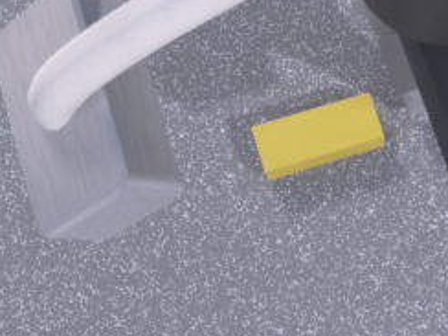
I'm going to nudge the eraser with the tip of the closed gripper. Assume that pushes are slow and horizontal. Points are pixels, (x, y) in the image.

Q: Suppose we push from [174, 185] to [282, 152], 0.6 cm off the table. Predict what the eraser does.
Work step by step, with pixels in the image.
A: In the image, it goes mostly right.
The center of mass is at [318, 136].
The push's line passes through the center of mass.
Pushing right, through the center of mass, slides it with almost no turn.
Answer: It slides along with almost no turn.
